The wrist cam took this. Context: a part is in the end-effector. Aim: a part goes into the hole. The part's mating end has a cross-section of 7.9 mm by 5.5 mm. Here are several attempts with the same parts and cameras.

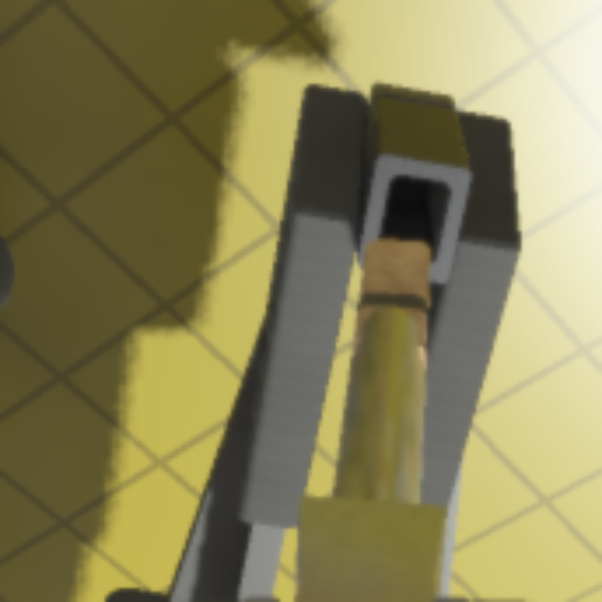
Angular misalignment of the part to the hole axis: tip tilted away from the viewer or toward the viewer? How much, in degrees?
0°
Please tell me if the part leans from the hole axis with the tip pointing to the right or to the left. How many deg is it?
right, 4°
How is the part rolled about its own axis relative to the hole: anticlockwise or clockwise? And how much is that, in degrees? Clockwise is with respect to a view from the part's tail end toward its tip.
anticlockwise, 7°
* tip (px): [395, 282]
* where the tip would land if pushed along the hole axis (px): [390, 223]
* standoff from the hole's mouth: 15 mm

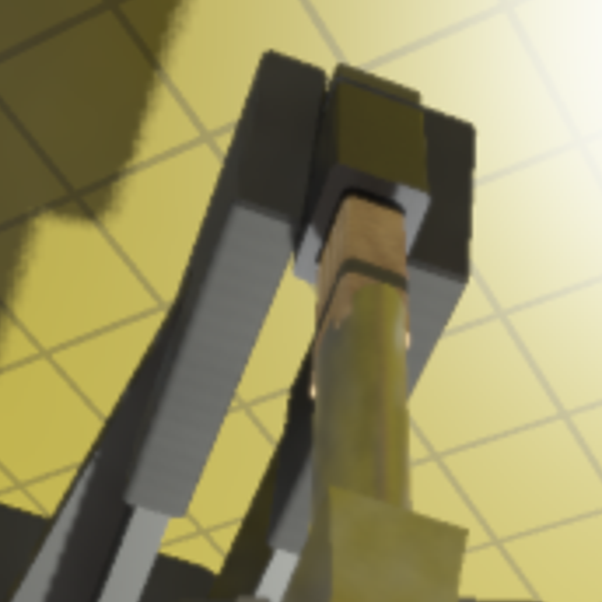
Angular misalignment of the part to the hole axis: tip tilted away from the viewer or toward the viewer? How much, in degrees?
0°
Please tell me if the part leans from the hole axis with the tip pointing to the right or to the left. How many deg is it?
0°
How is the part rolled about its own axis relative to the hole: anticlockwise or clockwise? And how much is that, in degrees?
0°
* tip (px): [360, 245]
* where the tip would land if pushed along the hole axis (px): [360, 235]
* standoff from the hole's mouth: 2 mm

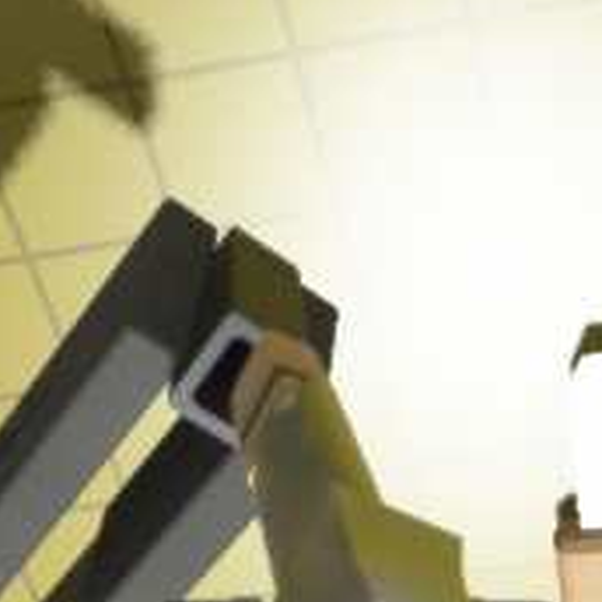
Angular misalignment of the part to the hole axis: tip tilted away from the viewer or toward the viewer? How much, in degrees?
away, 8°
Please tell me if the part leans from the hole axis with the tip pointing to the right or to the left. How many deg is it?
left, 4°
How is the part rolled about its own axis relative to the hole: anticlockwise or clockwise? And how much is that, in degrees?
anticlockwise, 8°
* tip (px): [273, 378]
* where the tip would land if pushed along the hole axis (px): [272, 342]
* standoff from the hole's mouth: 8 mm

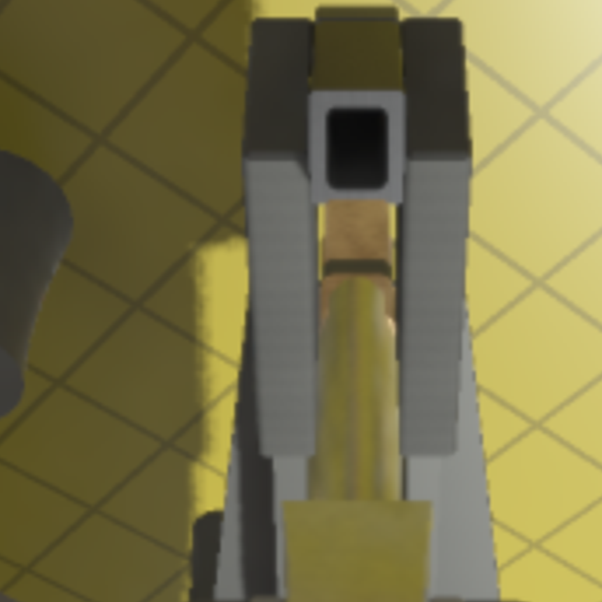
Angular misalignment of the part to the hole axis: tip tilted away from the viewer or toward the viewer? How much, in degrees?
0°
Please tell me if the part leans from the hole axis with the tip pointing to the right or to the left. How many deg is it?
0°
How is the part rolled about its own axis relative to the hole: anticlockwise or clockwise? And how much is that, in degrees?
0°
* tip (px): [357, 241]
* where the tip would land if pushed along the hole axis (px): [357, 149]
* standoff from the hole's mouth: 20 mm

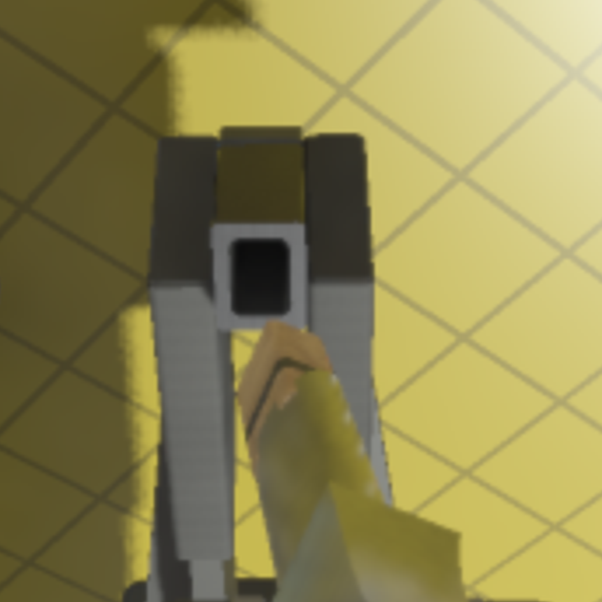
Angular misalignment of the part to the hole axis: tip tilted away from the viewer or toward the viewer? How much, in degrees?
away, 12°
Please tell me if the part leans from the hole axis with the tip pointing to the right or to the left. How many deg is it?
left, 5°
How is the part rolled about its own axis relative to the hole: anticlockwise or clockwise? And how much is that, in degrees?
clockwise, 26°
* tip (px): [279, 367]
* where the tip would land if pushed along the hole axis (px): [279, 277]
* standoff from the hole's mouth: 18 mm

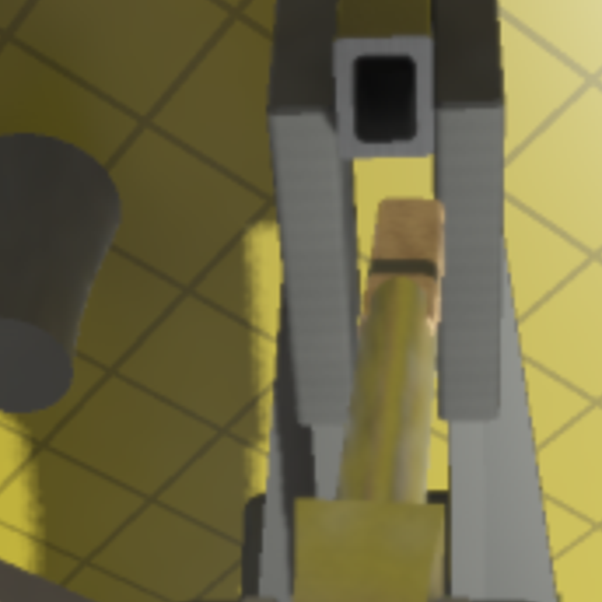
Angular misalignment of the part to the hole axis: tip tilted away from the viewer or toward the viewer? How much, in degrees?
0°
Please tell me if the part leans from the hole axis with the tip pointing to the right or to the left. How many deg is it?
right, 3°
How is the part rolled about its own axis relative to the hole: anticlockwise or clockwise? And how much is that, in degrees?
clockwise, 2°
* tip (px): [410, 240]
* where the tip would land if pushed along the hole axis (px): [410, 157]
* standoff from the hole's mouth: 18 mm

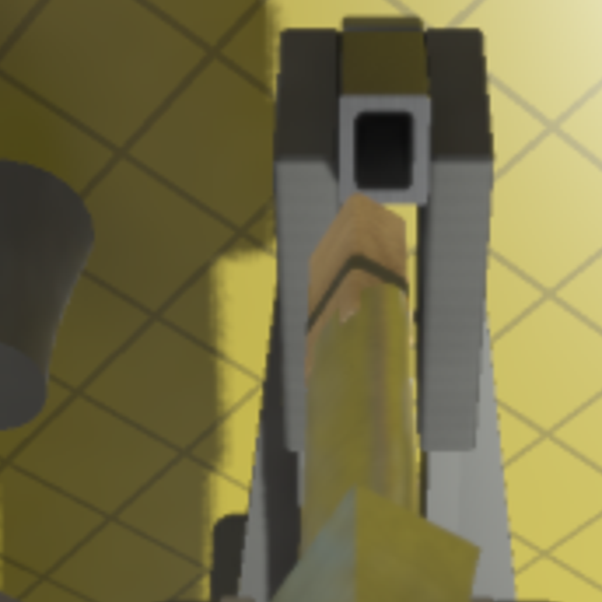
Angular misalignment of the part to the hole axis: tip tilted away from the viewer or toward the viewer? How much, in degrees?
toward, 1°
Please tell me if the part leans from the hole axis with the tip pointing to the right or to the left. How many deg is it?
0°
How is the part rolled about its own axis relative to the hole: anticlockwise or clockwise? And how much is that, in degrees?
clockwise, 31°
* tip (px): [357, 241]
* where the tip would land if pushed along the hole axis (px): [358, 126]
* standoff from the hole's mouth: 27 mm

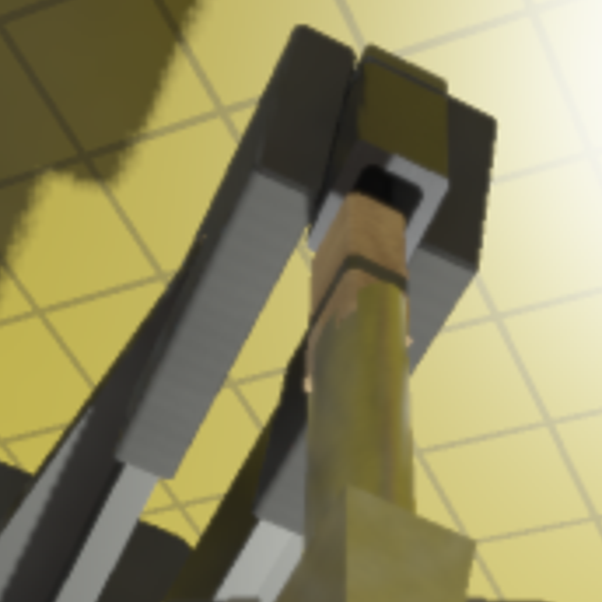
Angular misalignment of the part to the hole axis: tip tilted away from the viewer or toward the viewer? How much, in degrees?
0°
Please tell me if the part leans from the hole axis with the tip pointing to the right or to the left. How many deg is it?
left, 2°
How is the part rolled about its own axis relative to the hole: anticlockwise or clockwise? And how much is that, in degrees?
clockwise, 2°
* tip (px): [357, 241]
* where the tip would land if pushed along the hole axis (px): [359, 219]
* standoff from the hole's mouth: 5 mm
